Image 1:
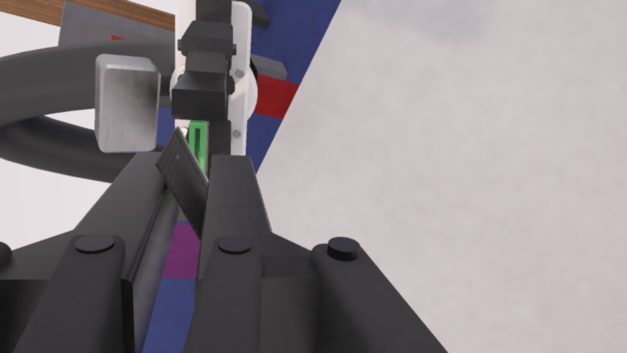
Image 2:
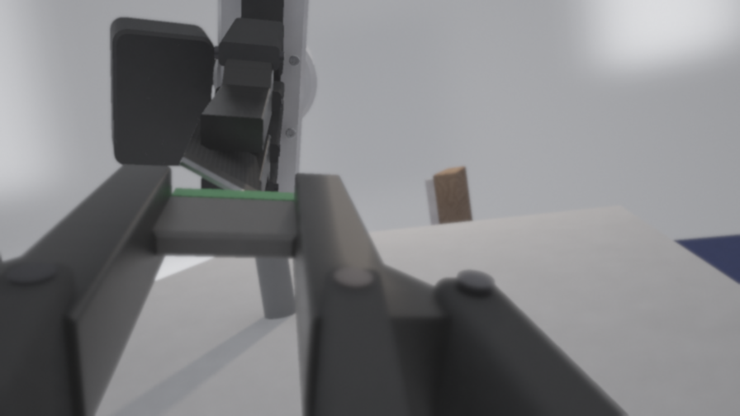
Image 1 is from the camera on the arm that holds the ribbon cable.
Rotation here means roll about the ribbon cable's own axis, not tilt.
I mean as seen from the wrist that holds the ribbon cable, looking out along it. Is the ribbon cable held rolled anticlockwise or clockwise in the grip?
anticlockwise
